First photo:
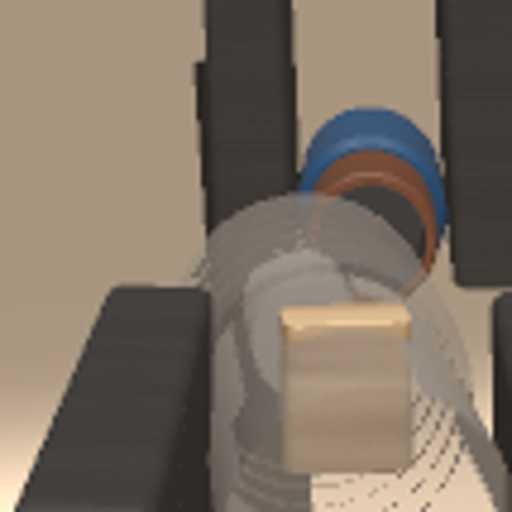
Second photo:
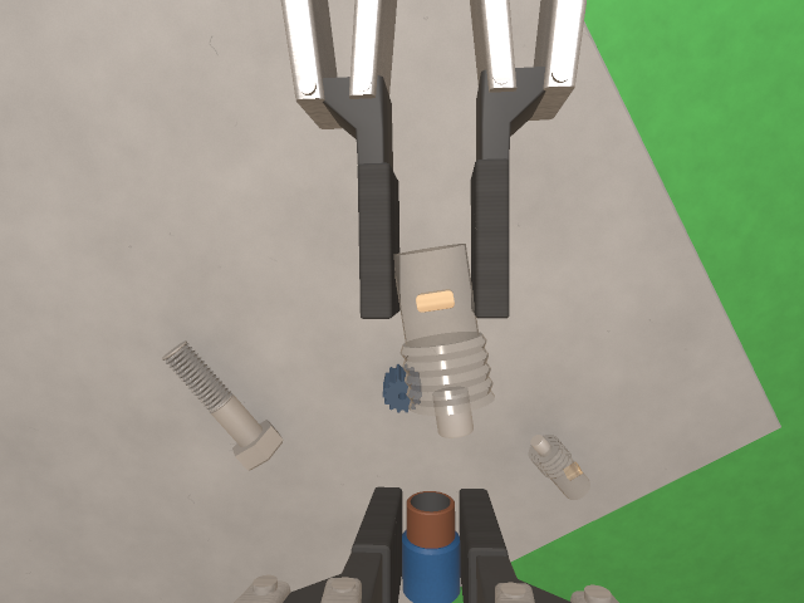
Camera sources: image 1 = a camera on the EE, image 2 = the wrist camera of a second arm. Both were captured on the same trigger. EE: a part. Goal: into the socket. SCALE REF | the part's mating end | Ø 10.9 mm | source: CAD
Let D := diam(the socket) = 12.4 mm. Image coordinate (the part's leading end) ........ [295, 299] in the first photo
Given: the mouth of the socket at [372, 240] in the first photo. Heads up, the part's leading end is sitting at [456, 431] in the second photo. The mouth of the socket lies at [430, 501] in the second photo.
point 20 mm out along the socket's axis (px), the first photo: [373, 297]
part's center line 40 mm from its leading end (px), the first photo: [346, 458]
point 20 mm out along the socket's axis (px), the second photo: [429, 437]
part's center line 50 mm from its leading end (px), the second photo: [431, 267]
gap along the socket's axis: 22.1 mm
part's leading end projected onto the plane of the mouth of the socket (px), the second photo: [456, 502]
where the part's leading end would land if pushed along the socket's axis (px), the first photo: [302, 236]
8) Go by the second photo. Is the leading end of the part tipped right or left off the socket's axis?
right
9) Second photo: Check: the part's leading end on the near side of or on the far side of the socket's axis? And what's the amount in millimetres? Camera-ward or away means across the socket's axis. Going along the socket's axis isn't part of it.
near side, 0.3 mm
